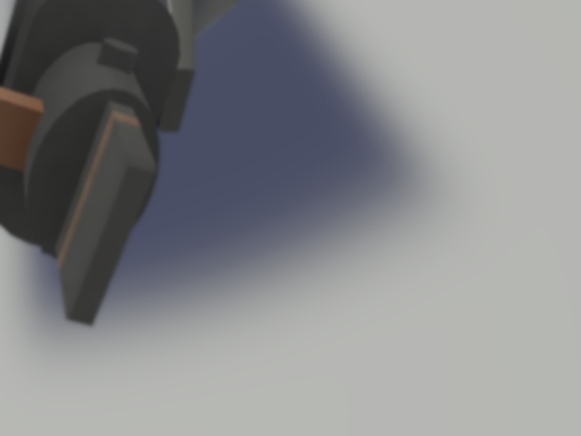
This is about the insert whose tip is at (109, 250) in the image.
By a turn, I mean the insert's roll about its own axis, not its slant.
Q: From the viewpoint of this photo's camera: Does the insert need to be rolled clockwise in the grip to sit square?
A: no

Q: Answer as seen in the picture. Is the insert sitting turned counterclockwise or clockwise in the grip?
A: clockwise

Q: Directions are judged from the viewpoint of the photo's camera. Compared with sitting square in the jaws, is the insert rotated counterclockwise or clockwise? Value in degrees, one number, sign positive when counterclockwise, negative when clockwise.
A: -14

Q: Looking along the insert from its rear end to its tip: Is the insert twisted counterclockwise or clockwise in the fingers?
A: counterclockwise
